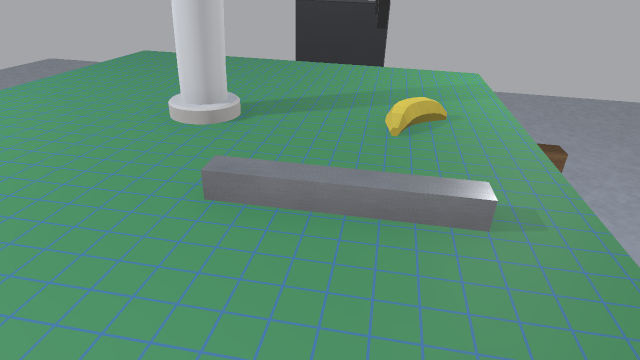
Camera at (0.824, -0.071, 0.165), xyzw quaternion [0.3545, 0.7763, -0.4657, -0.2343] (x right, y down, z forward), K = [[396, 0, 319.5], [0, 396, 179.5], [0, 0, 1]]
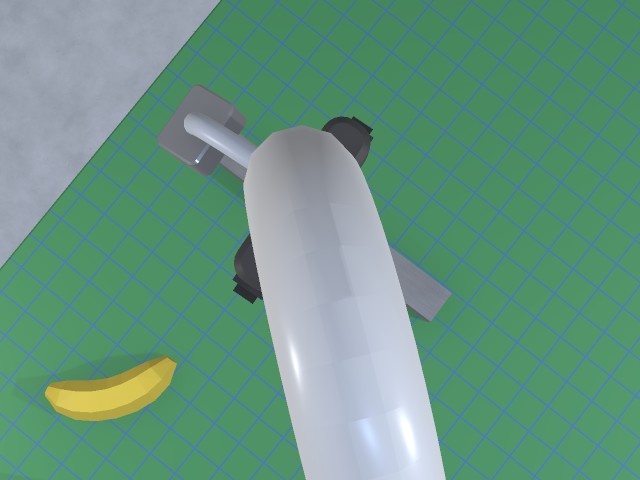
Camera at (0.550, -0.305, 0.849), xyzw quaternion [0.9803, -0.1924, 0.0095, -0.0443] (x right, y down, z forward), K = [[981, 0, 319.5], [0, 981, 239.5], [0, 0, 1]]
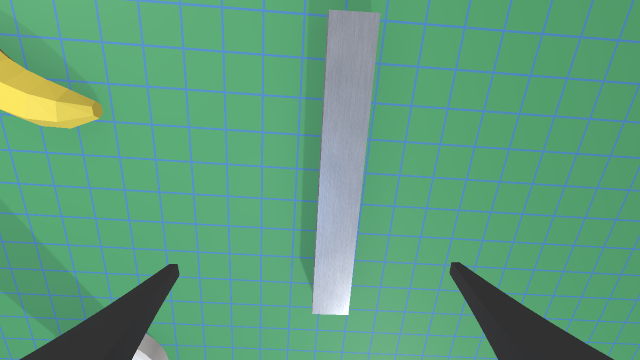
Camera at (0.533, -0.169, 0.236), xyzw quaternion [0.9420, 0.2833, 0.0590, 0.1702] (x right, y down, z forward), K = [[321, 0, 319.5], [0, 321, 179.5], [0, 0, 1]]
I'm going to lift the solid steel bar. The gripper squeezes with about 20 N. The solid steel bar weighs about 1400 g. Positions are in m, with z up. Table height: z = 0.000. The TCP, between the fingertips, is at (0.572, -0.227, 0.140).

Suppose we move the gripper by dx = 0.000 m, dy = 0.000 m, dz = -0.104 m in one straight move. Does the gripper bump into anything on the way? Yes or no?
No
